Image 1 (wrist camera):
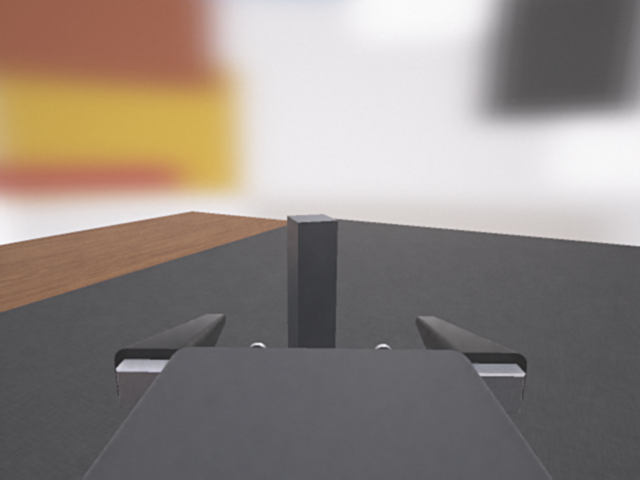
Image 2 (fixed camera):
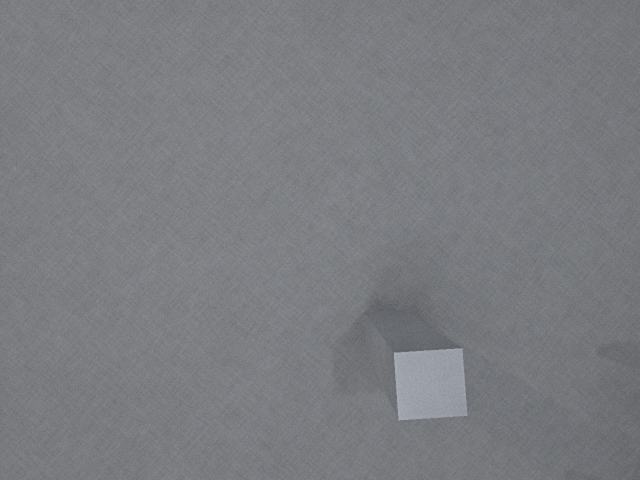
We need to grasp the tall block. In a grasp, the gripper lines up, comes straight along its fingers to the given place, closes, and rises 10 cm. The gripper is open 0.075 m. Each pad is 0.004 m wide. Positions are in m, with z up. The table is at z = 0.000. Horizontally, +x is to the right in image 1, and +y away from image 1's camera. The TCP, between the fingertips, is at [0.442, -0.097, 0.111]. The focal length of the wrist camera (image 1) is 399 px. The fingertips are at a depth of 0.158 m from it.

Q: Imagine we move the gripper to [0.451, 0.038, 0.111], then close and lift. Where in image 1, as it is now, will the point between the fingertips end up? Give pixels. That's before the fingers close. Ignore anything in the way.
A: [333, 243]

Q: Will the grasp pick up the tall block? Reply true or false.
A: false

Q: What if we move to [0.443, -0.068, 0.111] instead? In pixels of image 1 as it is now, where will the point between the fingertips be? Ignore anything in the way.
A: [324, 294]

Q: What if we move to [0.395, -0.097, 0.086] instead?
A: [206, 377]

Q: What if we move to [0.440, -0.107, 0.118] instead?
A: [315, 313]

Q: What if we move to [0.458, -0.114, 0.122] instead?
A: [367, 311]
